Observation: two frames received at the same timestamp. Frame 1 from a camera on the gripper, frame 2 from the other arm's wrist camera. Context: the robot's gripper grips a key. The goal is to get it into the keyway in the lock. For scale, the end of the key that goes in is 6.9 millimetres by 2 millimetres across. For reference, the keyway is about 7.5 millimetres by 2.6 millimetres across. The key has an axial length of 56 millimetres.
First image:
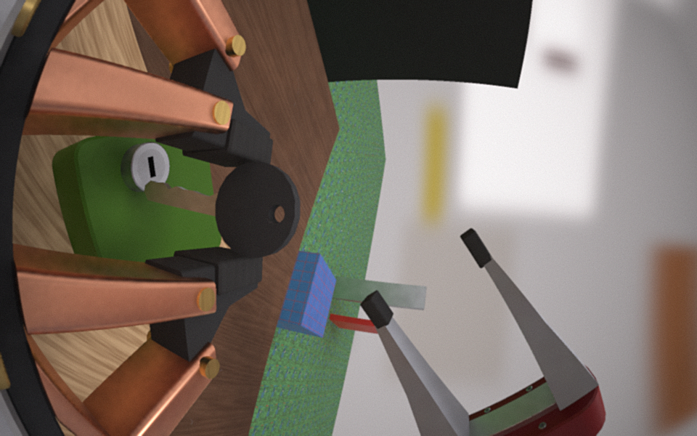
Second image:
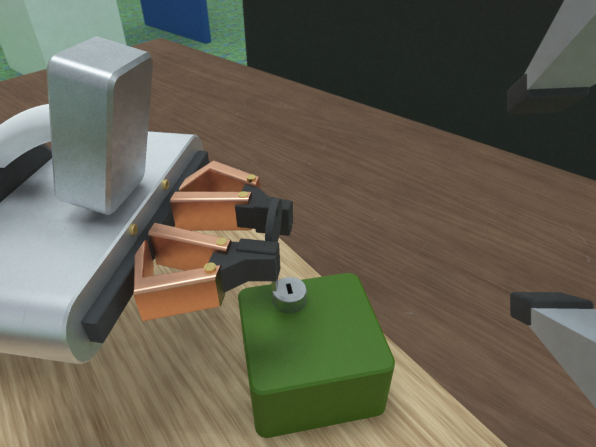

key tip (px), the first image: (146, 188)
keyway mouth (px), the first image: (151, 166)
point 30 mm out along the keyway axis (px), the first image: (206, 163)
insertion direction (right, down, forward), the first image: [-0.97, -0.07, 0.25]
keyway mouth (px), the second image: (289, 288)
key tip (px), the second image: (275, 289)
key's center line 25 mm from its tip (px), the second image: (274, 255)
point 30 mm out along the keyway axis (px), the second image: (288, 245)
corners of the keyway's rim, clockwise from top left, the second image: (285, 284), (290, 283), (293, 293), (288, 294)
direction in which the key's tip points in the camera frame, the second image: [-0.02, 0.72, 0.69]
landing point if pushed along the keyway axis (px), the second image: (275, 299)
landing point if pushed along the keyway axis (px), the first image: (136, 188)

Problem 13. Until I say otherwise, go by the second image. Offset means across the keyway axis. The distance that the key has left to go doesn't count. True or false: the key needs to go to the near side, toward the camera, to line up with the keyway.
False

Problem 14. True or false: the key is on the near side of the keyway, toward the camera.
True

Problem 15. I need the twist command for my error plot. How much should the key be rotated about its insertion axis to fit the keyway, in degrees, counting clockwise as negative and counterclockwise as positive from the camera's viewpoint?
21°

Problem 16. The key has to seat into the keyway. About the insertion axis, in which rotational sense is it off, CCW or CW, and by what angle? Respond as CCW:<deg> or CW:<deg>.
CW:21

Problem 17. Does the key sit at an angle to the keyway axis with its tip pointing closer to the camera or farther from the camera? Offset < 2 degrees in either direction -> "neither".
farther

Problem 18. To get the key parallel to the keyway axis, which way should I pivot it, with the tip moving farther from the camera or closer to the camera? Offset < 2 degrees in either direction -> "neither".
closer

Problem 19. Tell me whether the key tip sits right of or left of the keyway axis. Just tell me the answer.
left

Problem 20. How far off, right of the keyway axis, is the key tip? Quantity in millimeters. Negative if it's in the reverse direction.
-7.2
